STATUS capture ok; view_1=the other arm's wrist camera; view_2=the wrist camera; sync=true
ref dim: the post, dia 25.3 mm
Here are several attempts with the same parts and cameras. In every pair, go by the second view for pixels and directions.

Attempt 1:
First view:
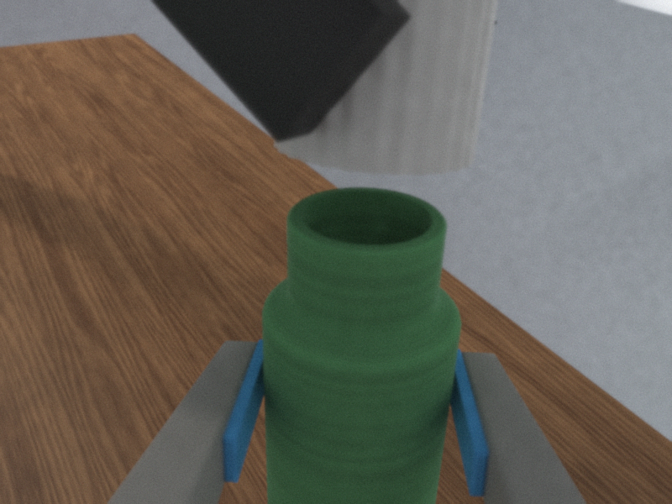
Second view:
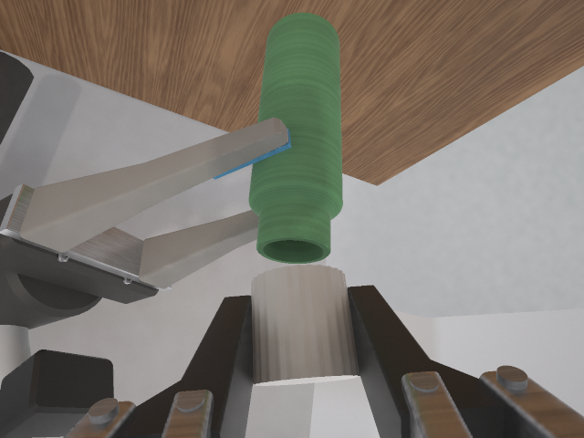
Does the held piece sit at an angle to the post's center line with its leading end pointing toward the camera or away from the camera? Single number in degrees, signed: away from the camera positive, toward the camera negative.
1

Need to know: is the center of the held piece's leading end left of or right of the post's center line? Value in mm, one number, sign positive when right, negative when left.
2.0
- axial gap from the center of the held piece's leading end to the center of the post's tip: 10.1 mm

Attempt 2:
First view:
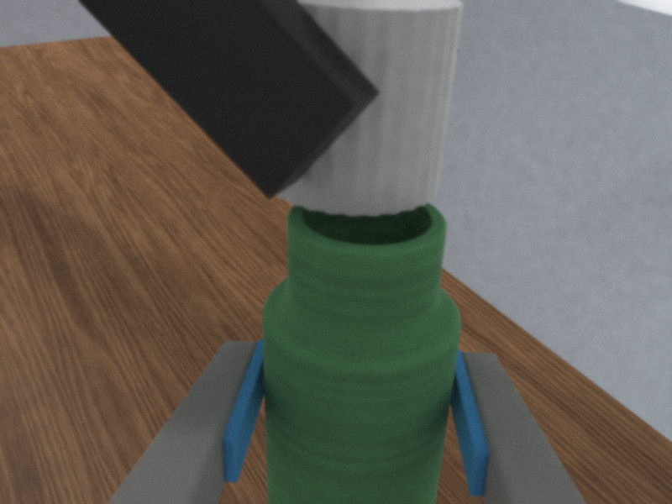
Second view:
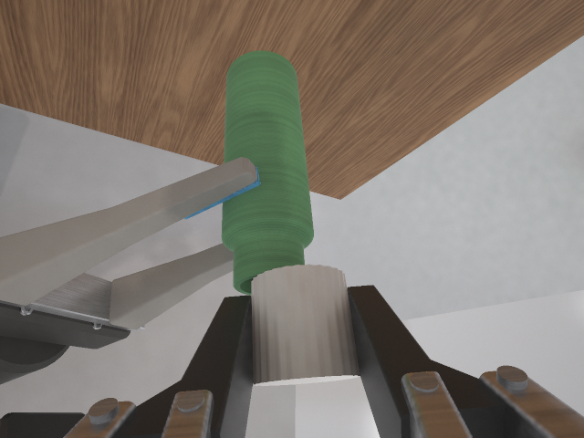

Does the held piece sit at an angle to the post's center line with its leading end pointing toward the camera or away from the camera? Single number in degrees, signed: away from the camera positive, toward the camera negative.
-1

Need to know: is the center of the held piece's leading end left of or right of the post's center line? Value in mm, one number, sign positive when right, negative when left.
9.5
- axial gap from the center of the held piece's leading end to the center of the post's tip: 1.4 mm
